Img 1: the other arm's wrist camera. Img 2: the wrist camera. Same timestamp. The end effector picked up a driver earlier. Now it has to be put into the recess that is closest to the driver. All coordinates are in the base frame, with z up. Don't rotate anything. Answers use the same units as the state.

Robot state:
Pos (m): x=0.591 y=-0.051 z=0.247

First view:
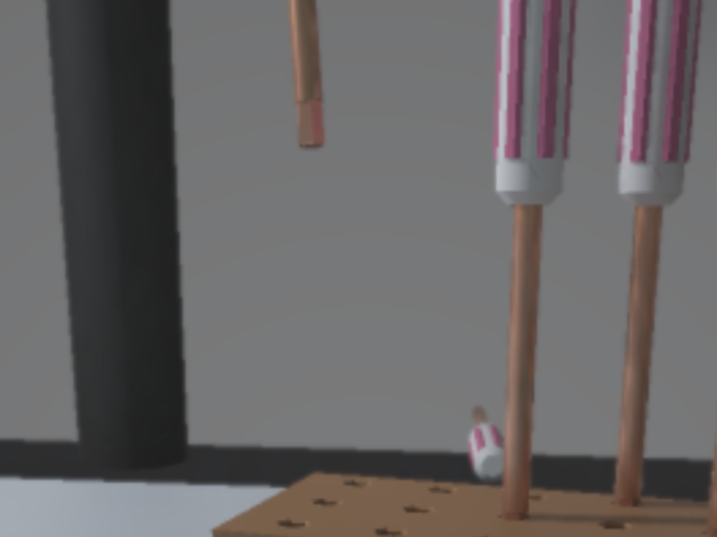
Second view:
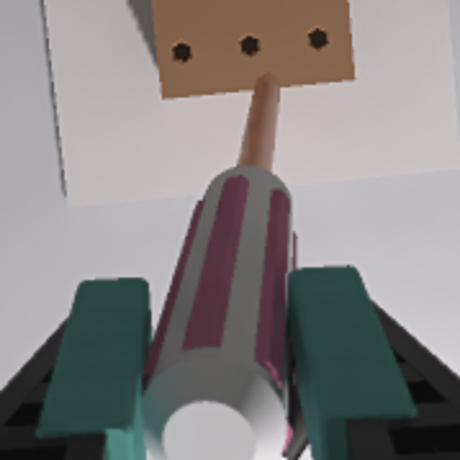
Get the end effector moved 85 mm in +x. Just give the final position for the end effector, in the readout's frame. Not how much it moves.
x=0.676 y=-0.051 z=0.247
